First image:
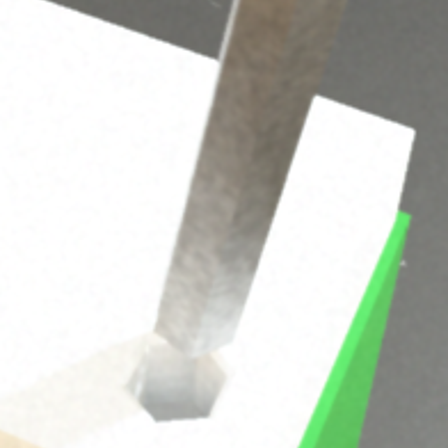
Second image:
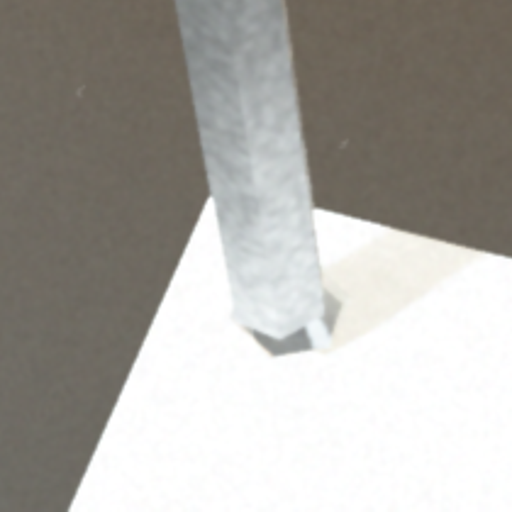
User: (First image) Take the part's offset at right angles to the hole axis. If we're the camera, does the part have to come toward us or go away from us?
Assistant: toward us
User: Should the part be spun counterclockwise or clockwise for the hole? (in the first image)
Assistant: Clockwise
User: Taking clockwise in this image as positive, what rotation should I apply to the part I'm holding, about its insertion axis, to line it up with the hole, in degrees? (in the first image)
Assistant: +18°
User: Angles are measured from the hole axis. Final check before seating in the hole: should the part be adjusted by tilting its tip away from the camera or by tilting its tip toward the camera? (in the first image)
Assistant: It should be adjusted by tilting its tip 2° toward the camera.
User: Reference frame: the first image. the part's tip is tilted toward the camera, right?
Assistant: no
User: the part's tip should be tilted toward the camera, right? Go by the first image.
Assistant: yes
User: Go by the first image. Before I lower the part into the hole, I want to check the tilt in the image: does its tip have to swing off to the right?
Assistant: Yes
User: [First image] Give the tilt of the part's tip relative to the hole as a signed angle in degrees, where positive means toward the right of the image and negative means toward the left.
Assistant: -6°
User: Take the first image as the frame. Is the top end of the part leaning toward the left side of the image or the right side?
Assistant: Right side
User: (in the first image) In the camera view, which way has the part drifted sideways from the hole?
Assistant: To the right
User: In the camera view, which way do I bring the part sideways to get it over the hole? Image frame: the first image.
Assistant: To the left
